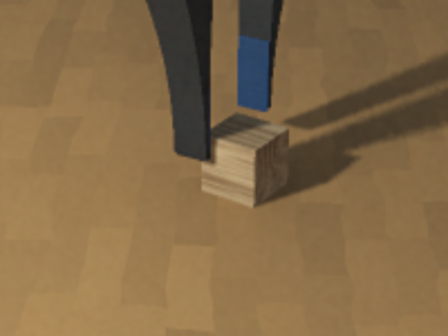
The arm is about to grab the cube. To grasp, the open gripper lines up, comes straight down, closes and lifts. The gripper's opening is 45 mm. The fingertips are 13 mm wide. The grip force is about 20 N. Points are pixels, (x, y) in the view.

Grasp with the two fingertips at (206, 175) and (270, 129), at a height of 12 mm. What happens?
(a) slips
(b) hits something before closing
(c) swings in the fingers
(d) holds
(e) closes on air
d
